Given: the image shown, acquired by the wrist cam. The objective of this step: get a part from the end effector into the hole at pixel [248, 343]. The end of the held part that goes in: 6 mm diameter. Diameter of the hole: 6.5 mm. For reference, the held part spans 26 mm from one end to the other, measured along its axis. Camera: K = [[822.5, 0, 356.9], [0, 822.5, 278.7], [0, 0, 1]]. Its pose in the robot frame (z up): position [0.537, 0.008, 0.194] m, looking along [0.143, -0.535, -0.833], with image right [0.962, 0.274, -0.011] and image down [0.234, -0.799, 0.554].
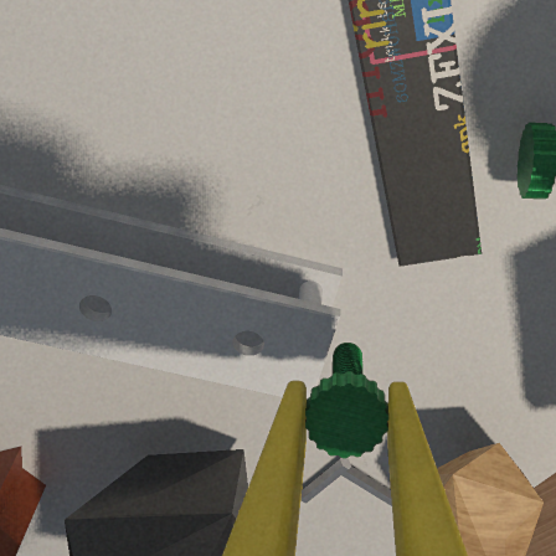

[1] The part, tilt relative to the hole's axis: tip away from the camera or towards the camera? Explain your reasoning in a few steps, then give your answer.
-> Tip at [347, 355]
20 mm back along its center line: [347, 404]
If it were straight, that would be at [345, 426]
The difference has a component of 19.6 px towards the camera
At about 4.21 px/mm, that's 19.6 / 4.21 = 4.7 mm
Its back end leans asin(4.7 / 20) = 14° that way, so its tip points away from the camera
Final answer: Away
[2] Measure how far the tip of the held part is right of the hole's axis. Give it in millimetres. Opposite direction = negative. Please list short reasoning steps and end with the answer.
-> Tip at [347, 355], hole at [248, 343]
Gap along the axis ≈ 5.2 mm
Pushed straight in, it lands at [348, 339]
Its miss has a component of 98.5 px right
Scale that way ≈ 4.91 px/mm
Offset = 98.5 / 4.91 = 20.1 mm
Final answer: 20.1
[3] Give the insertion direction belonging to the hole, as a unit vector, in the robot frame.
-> [0.00, 0.00, -1.00]
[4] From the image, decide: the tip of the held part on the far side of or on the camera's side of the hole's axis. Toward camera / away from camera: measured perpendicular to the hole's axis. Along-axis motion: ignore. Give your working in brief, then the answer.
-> Tip at [347, 355], hole at [248, 343]
Gap along the axis ≈ 5.2 mm
Pushed straight in, it lands at [348, 339]
Its miss has a component of 15.4 px towards the camera
Scale that way ≈ 3.86 px/mm
Offset = 15.4 / 3.86 = 4.0 mm
Final answer: Camera's side
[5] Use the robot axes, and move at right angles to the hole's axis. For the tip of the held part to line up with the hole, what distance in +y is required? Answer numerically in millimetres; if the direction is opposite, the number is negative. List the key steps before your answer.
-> Move right ≈ -20.1 mm, along [0.99, 0.15, 0.00]
Move away from the camera ≈ 4.0 mm, along [0.15, -0.99, 0.00]
y: -20.1 × 0.15 + 4.0 × -0.99 = -7.0 mm
Final answer: -7.0
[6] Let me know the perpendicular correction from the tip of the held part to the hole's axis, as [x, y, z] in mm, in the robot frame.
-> [-19.3, -6.9, 0.0]
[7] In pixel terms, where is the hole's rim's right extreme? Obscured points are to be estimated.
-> [264, 345]
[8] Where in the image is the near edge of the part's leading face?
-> [349, 341]
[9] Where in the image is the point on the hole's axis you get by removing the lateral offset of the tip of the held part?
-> [245, 359]
